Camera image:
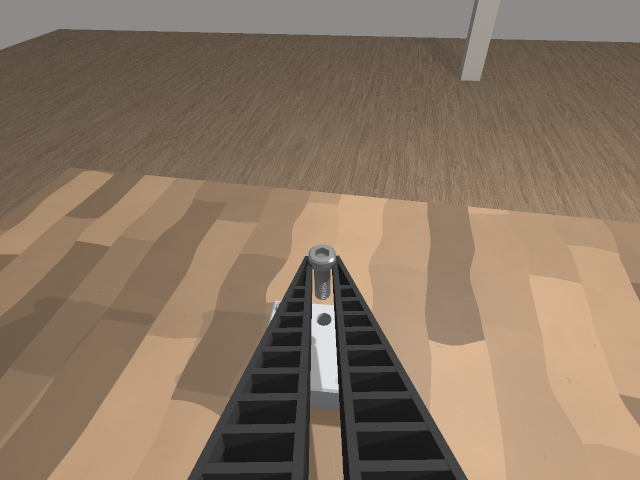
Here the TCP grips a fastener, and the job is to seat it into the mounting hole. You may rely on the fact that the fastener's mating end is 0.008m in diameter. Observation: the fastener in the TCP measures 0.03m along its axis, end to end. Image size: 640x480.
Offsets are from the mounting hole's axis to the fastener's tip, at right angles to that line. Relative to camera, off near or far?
Near
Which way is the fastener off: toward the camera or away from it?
Toward the camera, 4.6 mm.
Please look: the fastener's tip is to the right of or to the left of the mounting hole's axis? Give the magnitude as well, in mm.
Left, 0.2 mm
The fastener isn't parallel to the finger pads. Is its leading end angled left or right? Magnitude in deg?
0.0°
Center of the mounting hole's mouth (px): (323, 319)
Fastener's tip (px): (322, 294)
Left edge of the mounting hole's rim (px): (316, 319)
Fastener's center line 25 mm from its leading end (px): (322, 260)
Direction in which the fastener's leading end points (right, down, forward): [0.01, 0.72, 0.69]
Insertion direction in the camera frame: [0.03, 0.74, 0.68]
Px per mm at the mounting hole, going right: 1.8
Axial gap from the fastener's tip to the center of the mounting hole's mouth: 28.0 mm
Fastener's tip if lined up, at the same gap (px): (322, 287)
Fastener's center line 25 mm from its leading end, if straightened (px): (321, 259)
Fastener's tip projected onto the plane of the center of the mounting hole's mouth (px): (323, 326)
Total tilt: 1.4°
